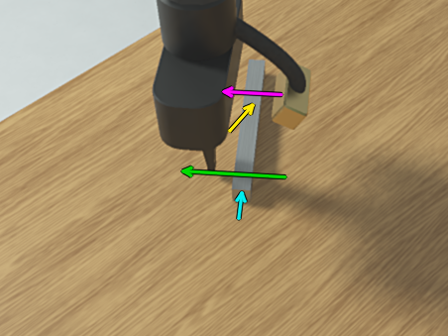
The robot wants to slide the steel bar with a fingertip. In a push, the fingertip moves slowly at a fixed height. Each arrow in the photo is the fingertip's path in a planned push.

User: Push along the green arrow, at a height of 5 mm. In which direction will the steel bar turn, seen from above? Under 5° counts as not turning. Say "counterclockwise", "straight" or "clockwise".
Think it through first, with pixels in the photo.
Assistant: The push goes from (285, 177) to (183, 171).
In the photo, it goes mostly left.
The center of mass is at (249, 126).
The push's line passes below the center of mass.
Pushing left, below the center of mass, turns it clockwise.
Answer: clockwise
